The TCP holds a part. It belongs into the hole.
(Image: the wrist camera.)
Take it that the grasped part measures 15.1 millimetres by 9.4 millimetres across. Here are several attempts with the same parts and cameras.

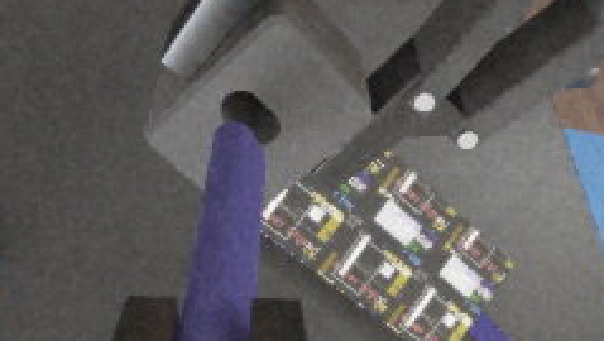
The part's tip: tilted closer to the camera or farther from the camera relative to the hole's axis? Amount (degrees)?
1° closer
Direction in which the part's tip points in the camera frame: [-0.01, -0.65, 0.76]

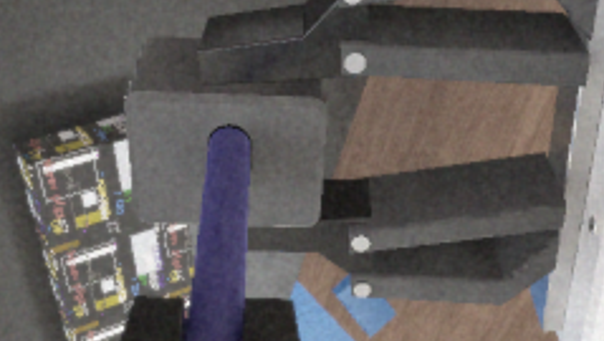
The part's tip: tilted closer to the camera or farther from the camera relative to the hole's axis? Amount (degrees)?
0°
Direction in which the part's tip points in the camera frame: [-0.05, -0.63, 0.78]

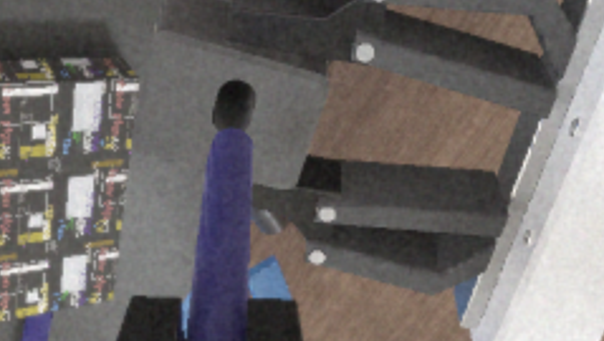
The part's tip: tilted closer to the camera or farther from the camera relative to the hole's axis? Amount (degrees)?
0°
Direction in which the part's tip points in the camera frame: [-0.05, -0.63, 0.78]

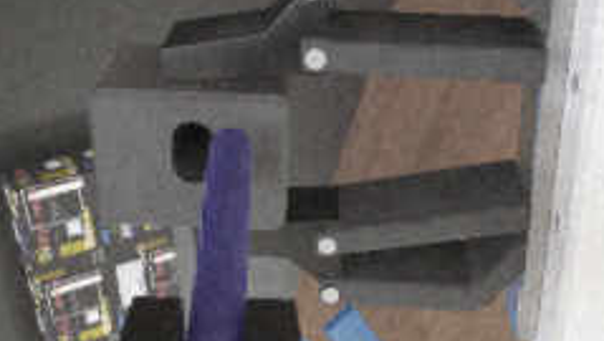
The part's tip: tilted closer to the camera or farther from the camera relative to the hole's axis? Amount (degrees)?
4° closer
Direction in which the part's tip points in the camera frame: [-0.05, -0.63, 0.78]

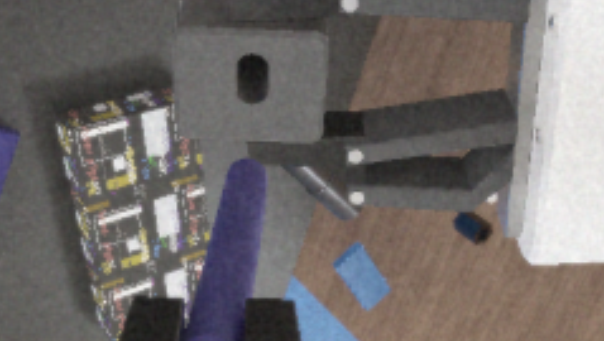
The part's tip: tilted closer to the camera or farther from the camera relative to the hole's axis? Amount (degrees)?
5° farther
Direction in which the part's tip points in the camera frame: [0.01, -0.52, 0.85]

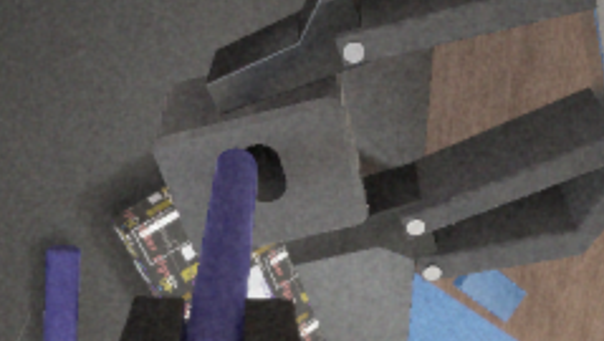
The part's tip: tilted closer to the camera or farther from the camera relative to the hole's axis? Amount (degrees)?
3° farther
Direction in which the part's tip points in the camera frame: [-0.03, -0.56, 0.83]

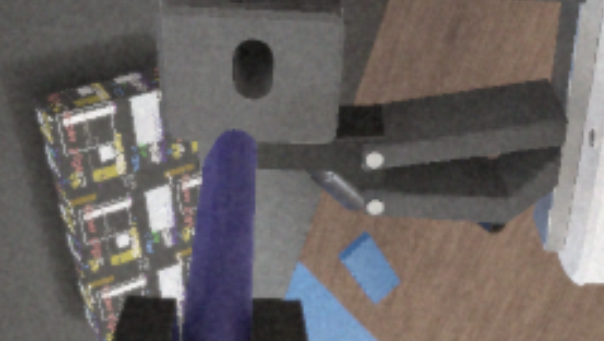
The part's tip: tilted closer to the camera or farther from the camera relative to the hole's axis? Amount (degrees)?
0°
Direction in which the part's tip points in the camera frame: [-0.05, -0.63, 0.78]

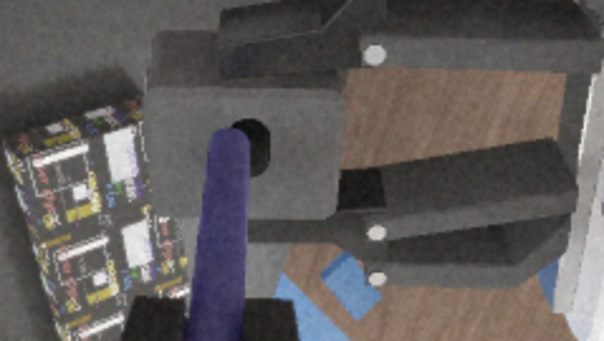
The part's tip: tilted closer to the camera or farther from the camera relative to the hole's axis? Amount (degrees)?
1° farther
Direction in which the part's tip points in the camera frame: [-0.05, -0.63, 0.78]
